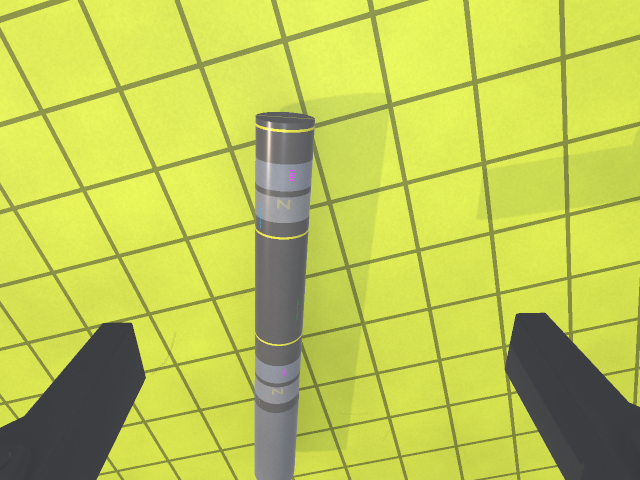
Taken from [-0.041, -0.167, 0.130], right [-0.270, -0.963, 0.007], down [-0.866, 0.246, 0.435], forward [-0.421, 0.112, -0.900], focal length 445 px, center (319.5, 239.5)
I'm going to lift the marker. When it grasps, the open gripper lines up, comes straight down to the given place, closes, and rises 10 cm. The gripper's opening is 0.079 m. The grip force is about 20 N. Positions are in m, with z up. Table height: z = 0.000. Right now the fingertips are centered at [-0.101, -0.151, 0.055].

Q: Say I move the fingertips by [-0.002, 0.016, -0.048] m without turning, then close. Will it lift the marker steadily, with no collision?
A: Yes.

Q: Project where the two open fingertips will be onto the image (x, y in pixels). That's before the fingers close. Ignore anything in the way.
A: [151, 267] and [401, 261]
